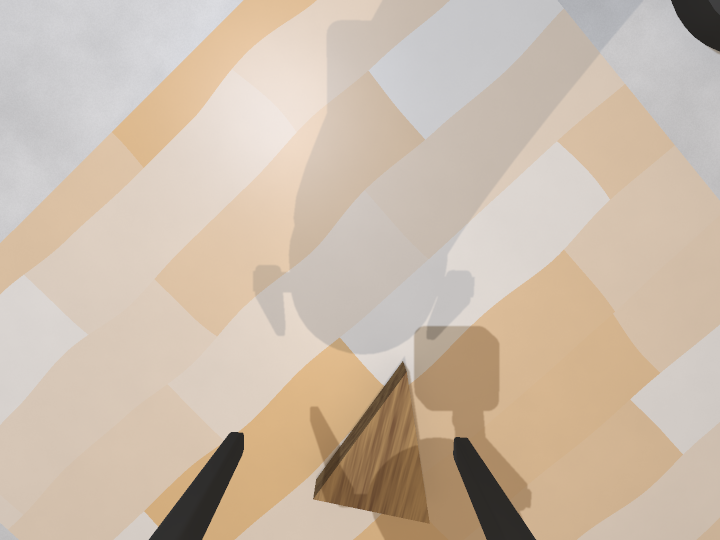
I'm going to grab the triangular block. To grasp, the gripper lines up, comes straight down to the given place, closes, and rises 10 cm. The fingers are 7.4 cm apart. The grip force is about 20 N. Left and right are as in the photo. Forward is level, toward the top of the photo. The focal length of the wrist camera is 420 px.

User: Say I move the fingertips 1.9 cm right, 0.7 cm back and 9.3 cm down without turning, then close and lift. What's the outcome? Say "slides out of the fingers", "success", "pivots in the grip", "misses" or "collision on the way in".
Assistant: success

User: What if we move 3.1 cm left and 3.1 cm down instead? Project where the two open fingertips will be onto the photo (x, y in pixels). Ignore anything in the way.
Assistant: (190, 404) and (364, 408)

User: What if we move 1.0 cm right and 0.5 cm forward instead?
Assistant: (270, 429) and (480, 434)
